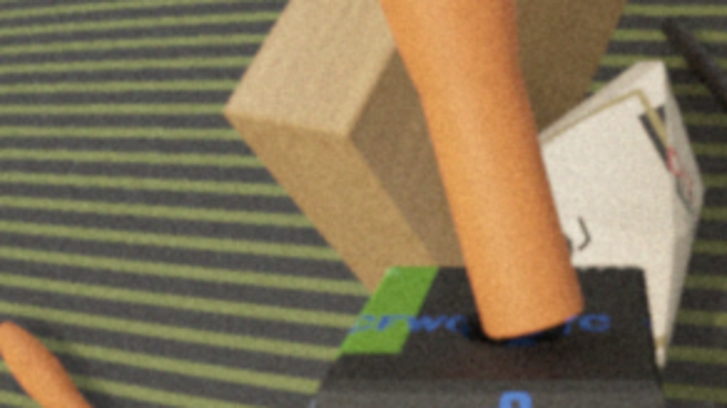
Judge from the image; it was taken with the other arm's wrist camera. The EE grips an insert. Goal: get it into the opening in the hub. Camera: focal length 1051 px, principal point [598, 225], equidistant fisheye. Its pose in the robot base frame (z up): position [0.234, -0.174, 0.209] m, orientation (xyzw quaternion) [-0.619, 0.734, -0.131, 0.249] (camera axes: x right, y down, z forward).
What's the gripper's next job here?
Swing the insert's rear end 14 degrees right and 12 degrees closer to the camera, pivoting on its tip. Shift the insert 1.8 mm left and 3.0 mm farther from the camera. Then guide it straight in.

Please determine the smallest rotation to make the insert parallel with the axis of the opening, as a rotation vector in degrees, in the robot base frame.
[10, -9, -12]

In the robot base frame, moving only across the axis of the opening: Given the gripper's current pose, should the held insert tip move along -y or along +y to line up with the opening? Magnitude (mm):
2.1 mm +y

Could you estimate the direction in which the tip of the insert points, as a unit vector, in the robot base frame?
[-0.79, -0.05, -0.60]

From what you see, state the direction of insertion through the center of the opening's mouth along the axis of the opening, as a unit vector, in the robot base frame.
[-0.67, 0.22, -0.71]

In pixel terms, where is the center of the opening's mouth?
[514, 324]

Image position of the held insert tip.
[535, 321]

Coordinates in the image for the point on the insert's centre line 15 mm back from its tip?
[486, 142]

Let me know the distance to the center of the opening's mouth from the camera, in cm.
8.8 cm

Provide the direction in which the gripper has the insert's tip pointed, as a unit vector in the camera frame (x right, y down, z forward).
[0.26, 0.96, 0.08]

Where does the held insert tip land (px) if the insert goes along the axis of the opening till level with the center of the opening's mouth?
[536, 336]
